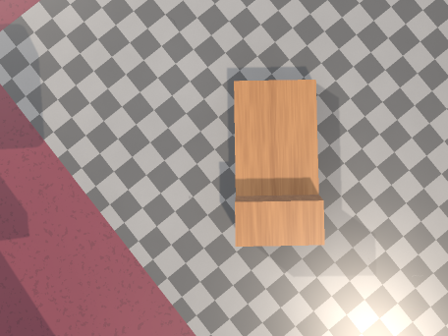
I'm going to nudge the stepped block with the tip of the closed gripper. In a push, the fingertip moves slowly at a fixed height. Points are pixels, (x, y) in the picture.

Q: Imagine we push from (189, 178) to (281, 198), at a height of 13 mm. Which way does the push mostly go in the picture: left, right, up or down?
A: right

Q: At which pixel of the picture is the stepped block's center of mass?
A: (276, 170)

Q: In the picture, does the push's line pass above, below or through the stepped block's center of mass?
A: Below it

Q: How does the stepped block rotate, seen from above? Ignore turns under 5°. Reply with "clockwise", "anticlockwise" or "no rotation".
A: anticlockwise
